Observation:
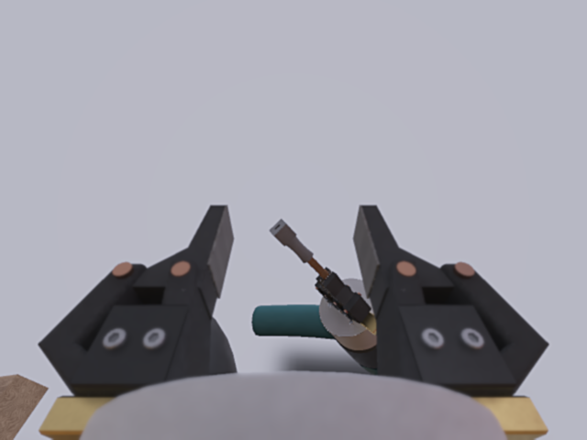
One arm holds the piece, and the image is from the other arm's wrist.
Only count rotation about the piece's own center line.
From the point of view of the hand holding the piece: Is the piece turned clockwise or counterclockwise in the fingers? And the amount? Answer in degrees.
9 degrees counterclockwise

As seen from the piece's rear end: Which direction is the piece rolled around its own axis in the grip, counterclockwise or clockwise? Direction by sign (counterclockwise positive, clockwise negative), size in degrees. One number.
9

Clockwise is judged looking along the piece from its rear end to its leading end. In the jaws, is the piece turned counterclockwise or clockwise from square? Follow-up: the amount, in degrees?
9 degrees counterclockwise
